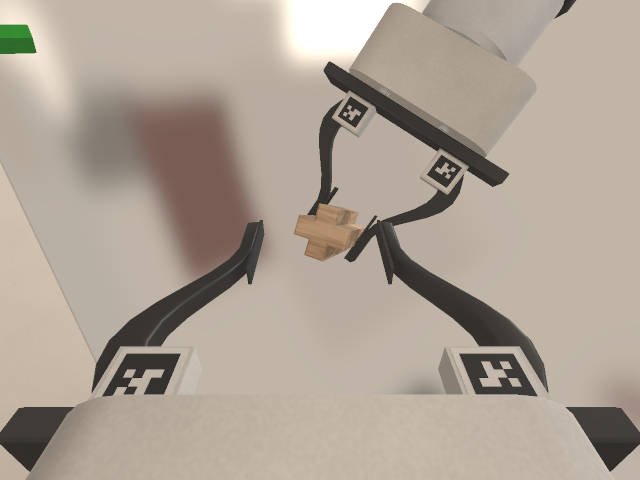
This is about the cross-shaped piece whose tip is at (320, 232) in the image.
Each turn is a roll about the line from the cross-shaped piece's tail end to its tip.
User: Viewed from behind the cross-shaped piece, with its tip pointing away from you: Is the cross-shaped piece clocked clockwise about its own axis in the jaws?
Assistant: Yes
